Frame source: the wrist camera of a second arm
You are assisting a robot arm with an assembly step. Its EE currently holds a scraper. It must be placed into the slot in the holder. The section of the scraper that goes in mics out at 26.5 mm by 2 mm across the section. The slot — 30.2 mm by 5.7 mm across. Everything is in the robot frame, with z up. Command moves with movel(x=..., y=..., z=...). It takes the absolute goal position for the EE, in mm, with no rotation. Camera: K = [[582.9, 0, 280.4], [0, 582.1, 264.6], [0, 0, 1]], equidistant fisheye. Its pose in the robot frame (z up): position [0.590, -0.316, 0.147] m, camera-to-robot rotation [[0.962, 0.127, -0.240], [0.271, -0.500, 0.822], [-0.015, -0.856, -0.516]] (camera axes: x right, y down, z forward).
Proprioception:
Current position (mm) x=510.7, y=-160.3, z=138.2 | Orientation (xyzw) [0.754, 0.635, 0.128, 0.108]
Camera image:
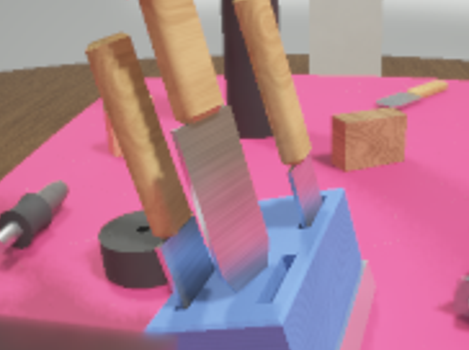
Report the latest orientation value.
[0.754, 0.635, 0.128, 0.108]
